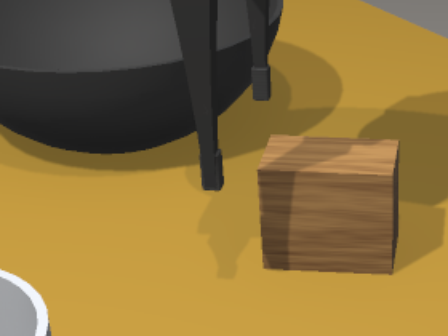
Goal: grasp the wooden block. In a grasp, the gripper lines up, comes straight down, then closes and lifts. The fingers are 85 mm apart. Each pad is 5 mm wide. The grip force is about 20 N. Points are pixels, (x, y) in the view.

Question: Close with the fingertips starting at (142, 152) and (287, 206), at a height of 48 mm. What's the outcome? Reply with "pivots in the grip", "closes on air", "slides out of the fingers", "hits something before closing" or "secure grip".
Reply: closes on air
